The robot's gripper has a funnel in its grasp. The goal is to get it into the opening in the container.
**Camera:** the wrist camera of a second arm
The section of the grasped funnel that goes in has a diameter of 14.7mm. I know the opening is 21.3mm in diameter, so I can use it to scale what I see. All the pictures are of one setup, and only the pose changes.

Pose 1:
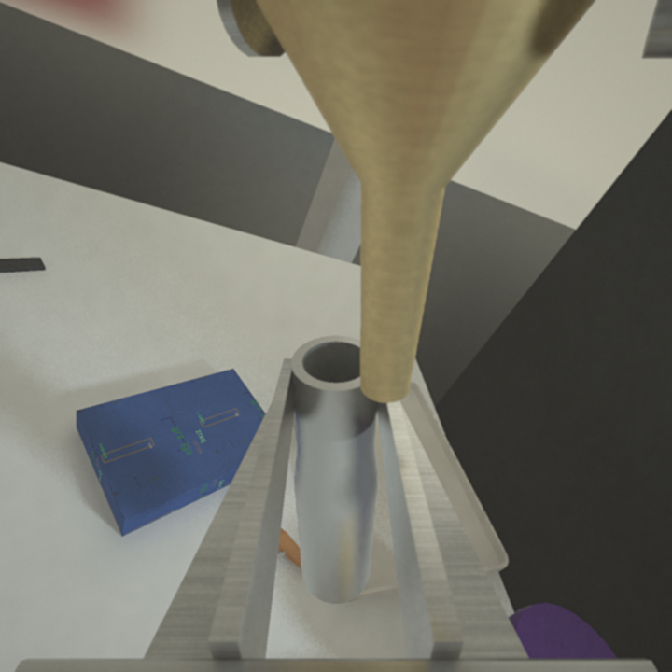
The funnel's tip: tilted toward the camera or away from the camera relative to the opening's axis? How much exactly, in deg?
0°
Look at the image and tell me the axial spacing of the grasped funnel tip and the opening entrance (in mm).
14

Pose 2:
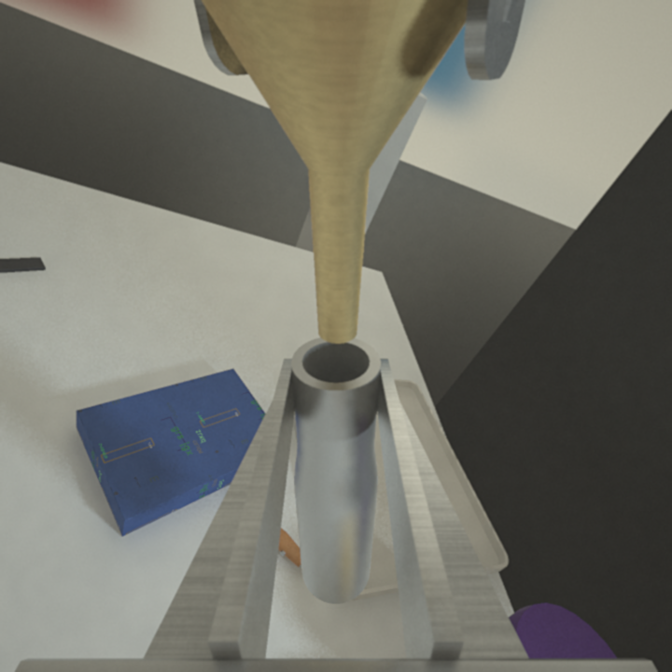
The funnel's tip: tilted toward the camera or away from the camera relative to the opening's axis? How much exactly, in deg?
0°
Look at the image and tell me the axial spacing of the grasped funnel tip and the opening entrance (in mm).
10

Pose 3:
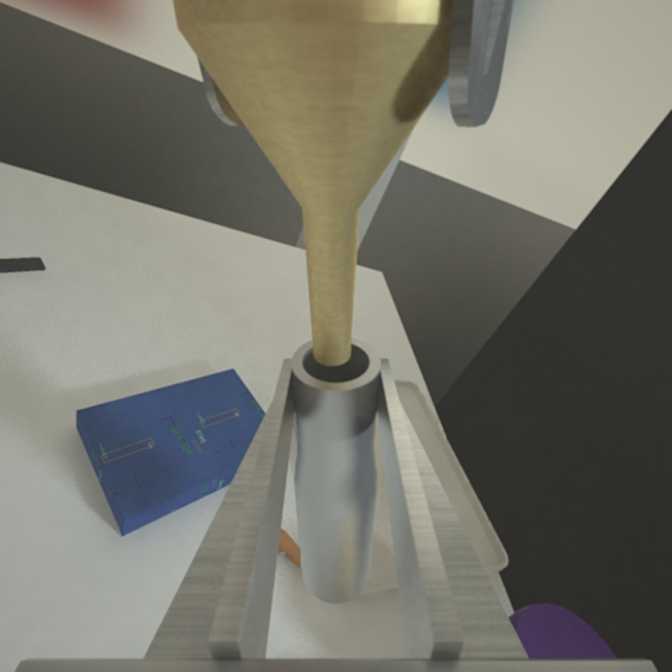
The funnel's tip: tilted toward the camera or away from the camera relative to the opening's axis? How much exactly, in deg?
0°
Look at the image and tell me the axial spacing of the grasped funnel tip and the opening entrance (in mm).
1

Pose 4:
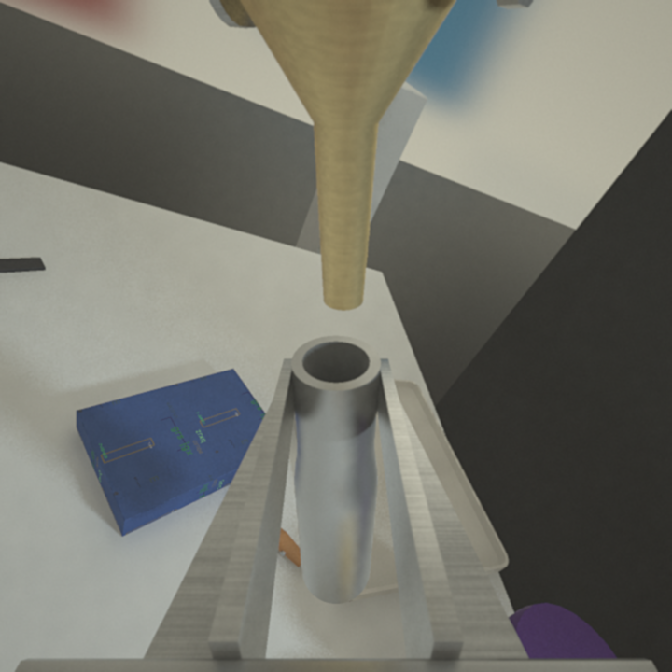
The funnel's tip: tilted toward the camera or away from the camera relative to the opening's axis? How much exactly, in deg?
3° away
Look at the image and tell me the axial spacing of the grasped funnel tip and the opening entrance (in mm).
20

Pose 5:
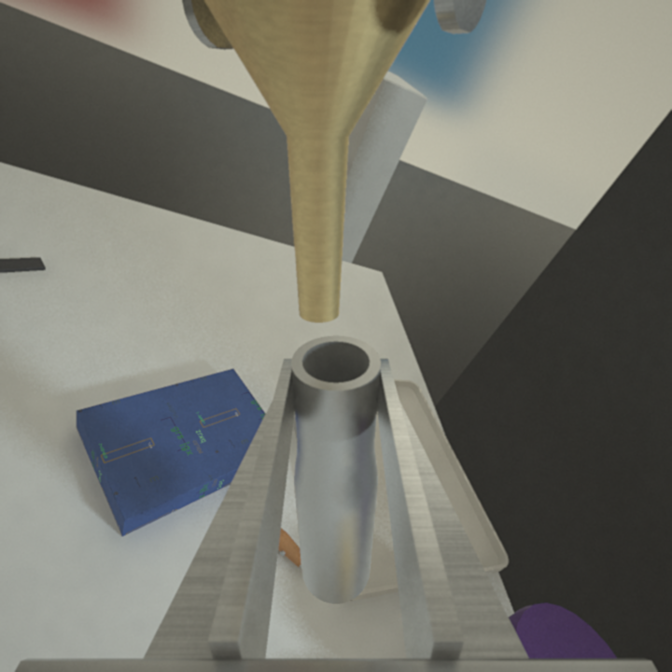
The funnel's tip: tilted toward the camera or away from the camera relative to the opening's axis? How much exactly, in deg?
4° toward
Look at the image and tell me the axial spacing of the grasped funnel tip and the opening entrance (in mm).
17

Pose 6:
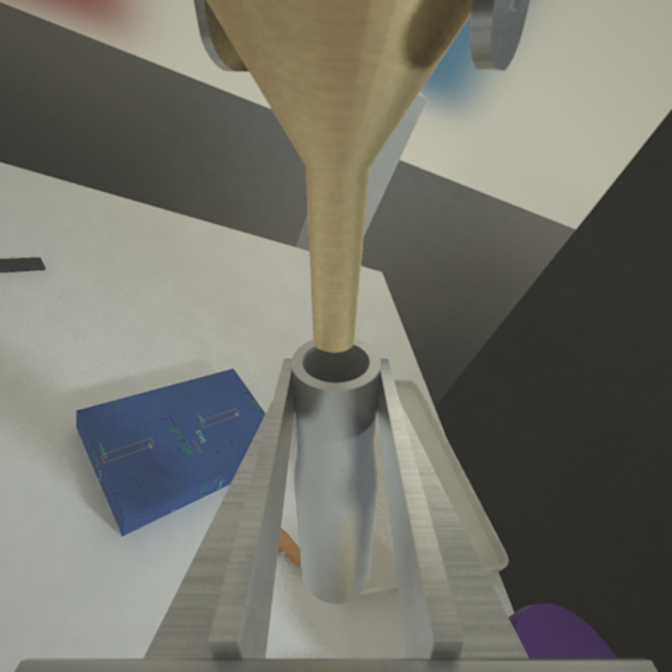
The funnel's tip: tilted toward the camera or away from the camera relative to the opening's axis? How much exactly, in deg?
4° toward
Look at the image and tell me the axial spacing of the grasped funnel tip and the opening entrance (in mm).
12

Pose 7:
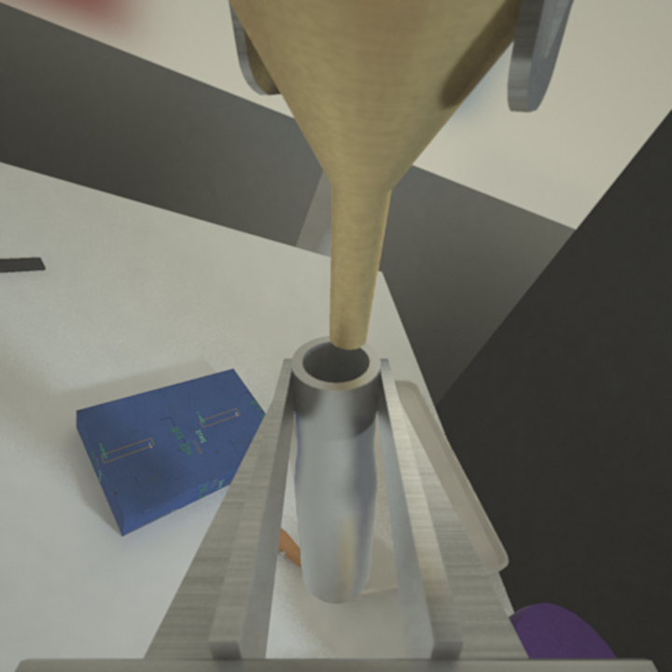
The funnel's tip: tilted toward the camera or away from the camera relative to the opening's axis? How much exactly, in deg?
3° away
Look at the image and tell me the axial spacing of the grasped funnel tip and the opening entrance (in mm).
6

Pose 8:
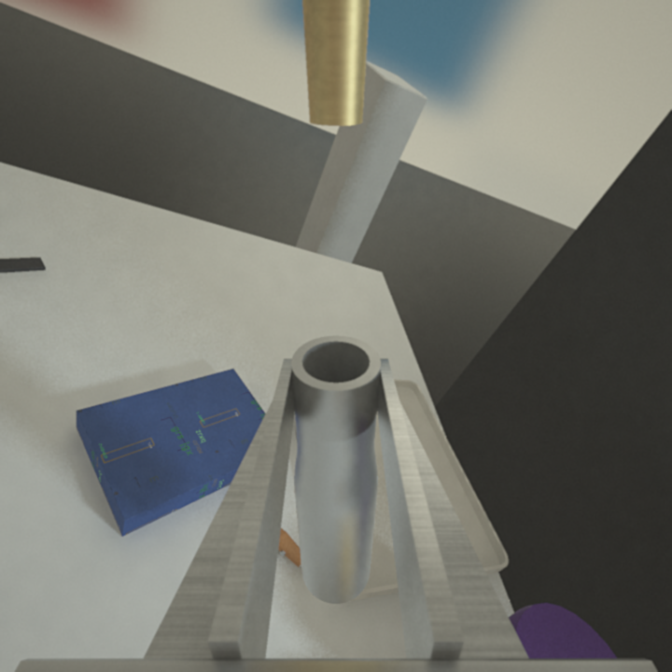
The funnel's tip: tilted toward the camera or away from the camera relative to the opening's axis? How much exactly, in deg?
0°
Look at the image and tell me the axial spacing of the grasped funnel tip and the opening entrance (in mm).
67
